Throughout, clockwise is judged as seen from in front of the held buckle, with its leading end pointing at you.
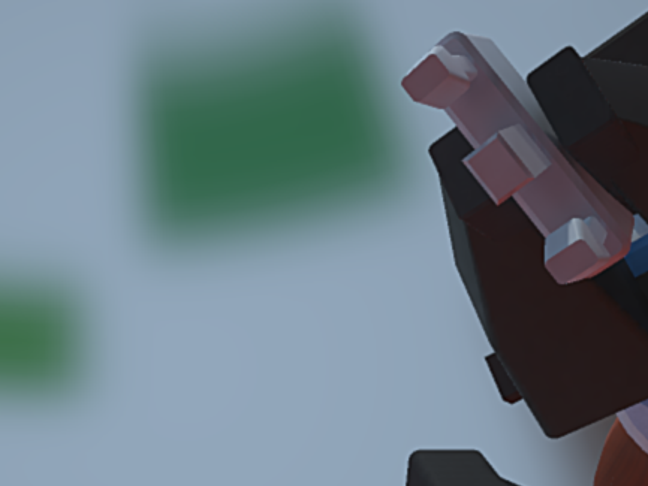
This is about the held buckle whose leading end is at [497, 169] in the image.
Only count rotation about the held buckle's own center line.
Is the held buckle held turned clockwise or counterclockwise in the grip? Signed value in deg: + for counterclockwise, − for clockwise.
4
